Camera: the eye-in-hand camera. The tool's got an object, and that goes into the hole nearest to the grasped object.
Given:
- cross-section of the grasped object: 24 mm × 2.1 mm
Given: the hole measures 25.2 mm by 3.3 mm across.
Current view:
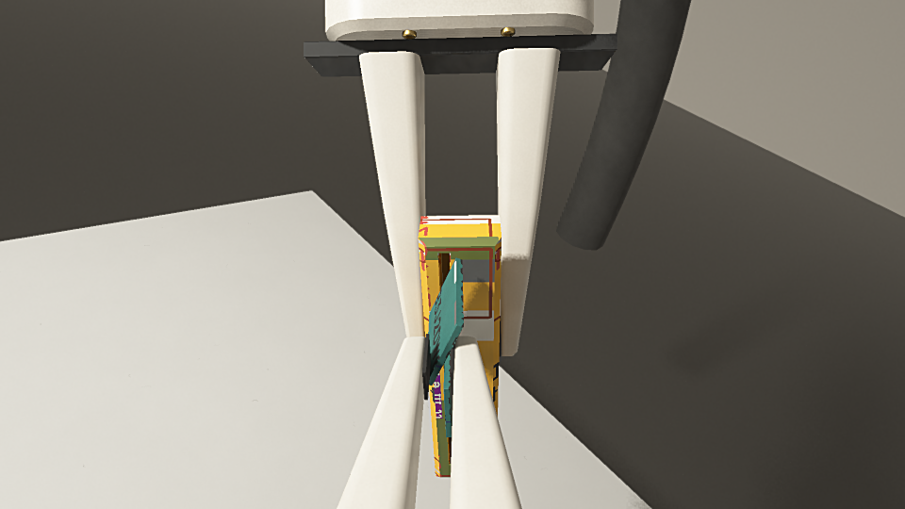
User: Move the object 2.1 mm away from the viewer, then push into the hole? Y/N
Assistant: No. Roll the object 23.2 degrees anticlockwise, as seen from its rear end. Then make that move, and push it straight in.
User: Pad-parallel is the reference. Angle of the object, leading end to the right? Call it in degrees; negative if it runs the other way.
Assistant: -1.2
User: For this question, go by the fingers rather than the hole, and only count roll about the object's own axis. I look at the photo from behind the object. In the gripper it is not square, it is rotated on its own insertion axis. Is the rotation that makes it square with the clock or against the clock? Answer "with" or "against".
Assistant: against
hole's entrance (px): (445, 285)
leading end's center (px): (445, 287)
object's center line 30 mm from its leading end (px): (443, 351)
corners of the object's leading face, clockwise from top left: (456, 257), (462, 259), (435, 315), (429, 313)
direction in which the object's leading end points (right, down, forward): [0.00, -0.57, 0.82]
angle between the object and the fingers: 1.4 degrees
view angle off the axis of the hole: 35.8 degrees
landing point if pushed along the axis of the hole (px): (445, 280)
